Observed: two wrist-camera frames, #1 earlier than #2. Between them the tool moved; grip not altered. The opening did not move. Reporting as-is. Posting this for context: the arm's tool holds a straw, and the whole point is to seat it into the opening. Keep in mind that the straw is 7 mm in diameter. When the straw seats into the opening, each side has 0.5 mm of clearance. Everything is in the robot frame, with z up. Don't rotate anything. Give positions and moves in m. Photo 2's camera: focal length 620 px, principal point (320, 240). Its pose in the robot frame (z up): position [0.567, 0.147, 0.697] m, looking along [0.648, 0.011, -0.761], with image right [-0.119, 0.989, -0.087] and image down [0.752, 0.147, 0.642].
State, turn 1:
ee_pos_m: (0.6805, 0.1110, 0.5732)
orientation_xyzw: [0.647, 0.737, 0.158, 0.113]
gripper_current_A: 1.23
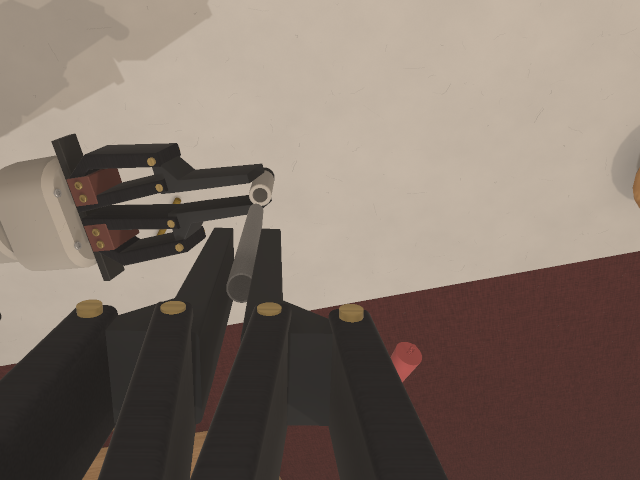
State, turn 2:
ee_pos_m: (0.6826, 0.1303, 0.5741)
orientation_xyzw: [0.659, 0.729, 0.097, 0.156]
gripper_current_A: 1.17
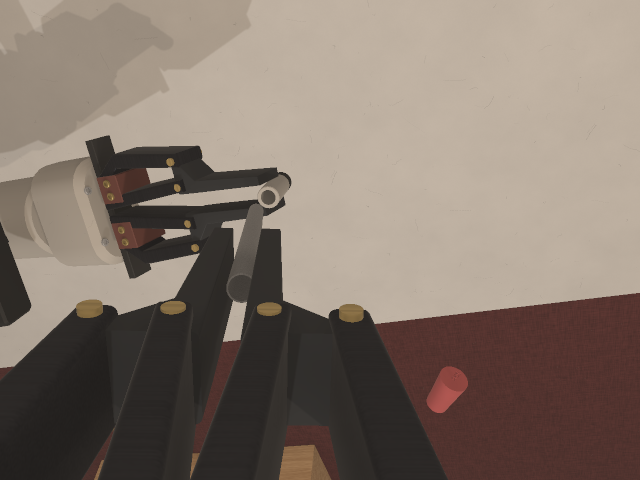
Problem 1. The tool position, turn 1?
(0.6805, 0.1110, 0.5732)
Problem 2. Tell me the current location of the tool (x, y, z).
(0.6826, 0.1303, 0.5741)
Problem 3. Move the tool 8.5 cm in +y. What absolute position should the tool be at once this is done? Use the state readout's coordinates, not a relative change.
(0.6826, 0.2153, 0.5741)
